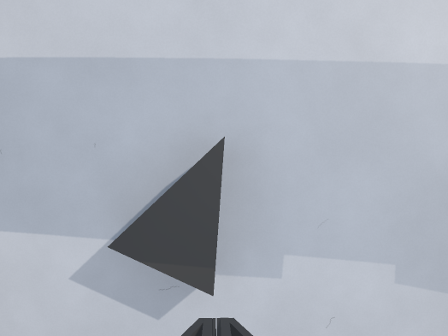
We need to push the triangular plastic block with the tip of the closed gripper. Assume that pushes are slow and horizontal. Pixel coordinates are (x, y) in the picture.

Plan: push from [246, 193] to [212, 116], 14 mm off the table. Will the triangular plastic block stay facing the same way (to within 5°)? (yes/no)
no
